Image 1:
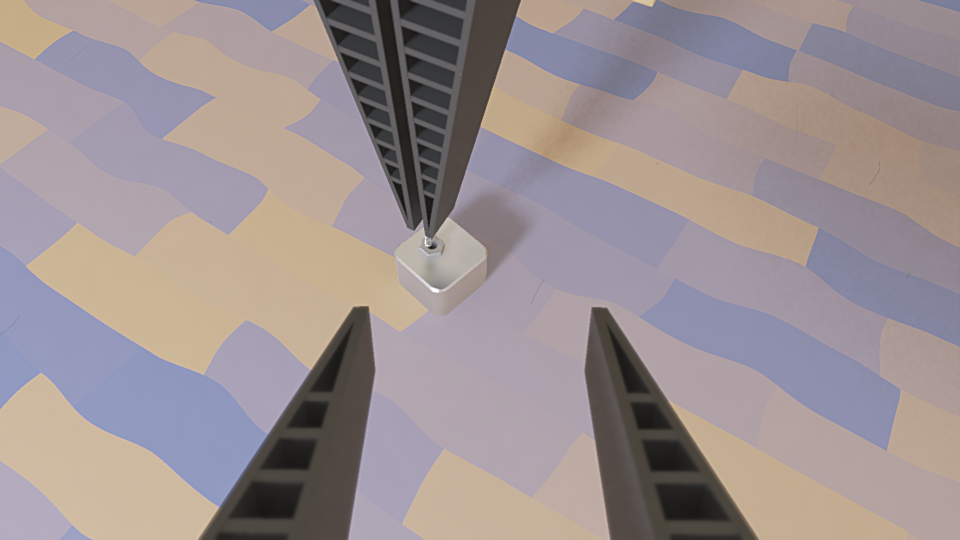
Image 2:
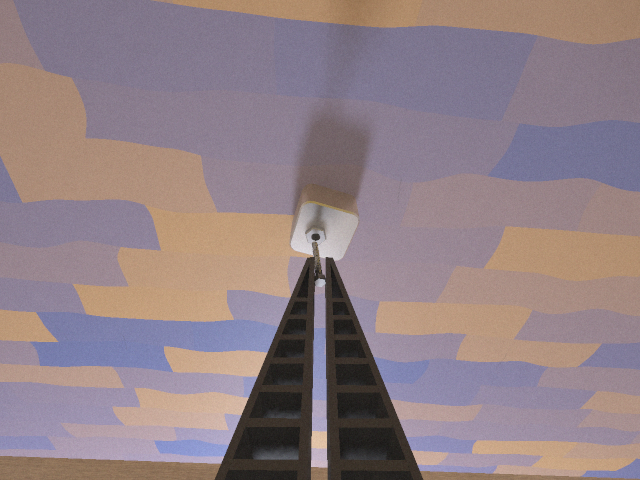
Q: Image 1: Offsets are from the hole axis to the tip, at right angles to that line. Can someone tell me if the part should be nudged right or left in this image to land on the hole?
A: It should be nudged right.
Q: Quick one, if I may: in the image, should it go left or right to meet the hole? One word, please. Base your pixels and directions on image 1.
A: right
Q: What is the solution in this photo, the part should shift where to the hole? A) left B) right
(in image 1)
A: B
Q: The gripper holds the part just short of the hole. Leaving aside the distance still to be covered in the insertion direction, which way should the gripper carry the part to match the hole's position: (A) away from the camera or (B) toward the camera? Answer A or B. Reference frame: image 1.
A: A
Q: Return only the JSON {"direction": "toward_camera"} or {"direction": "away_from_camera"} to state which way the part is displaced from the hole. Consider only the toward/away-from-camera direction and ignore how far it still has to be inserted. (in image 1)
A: {"direction": "toward_camera"}
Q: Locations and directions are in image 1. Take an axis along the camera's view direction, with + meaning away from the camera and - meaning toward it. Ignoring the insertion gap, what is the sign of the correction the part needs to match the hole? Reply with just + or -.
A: +
